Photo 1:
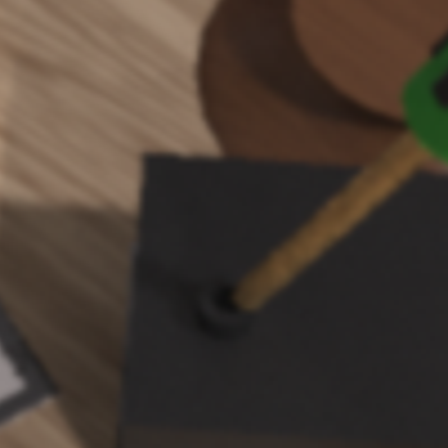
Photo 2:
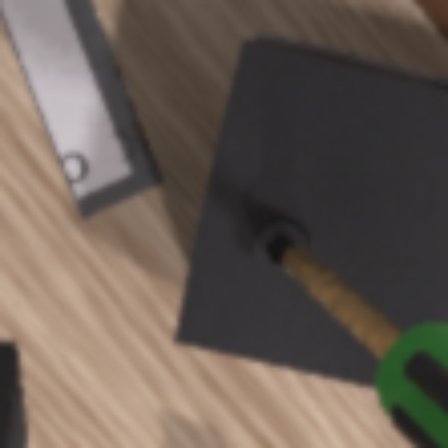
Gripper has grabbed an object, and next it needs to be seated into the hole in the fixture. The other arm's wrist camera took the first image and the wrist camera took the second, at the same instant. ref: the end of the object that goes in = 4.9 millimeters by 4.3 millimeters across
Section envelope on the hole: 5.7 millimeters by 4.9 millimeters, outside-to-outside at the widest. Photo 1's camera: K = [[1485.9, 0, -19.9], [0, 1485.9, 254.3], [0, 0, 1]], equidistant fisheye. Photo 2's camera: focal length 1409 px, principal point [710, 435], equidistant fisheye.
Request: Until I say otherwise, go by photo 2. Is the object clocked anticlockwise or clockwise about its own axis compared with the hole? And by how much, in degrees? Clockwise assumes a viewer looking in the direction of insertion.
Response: Hard to tell from this view: somewhere between 14° anticlockwise and 47° anticlockwise. I'd look again from closer, or from another side.

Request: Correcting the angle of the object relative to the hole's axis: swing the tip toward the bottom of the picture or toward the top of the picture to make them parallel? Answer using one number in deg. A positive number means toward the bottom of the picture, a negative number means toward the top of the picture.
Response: 8

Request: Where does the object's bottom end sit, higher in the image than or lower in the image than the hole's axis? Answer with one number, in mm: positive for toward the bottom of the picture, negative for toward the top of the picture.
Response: 1.3

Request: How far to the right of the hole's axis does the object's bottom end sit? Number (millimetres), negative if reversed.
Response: 2.4

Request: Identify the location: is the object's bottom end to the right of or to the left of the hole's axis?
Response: Right
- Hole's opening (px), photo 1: [227, 299]
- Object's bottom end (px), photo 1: [245, 297]
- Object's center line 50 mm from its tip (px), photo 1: [416, 147]
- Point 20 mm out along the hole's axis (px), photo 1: [239, 233]
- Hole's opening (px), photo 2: [281, 250]
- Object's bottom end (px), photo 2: [295, 259]
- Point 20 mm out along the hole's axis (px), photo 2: [271, 271]
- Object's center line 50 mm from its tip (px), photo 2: [405, 357]
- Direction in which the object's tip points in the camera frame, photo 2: [-0.56, -0.38, 0.74]
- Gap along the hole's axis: 1.8 mm
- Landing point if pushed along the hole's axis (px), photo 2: [295, 257]
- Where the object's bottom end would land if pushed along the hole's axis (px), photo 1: [244, 303]
